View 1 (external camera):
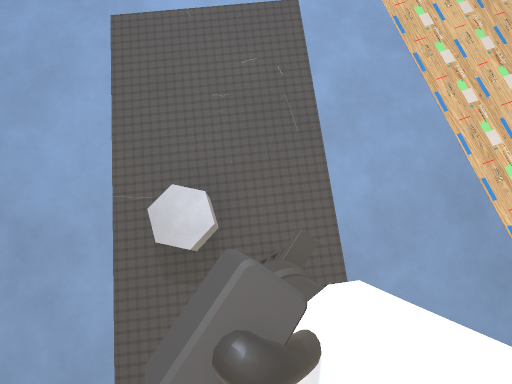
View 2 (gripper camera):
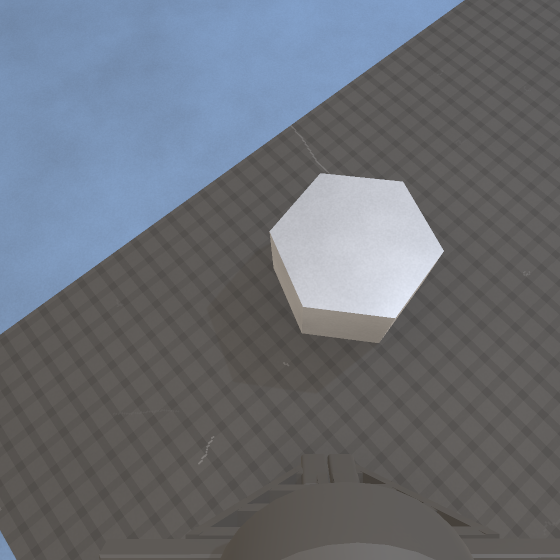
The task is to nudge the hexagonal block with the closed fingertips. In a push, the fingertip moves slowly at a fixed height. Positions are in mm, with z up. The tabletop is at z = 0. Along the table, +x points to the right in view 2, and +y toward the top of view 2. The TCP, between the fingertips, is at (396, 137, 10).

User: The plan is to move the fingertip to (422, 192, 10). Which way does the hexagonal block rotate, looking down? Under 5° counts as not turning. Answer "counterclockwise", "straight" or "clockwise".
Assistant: counterclockwise
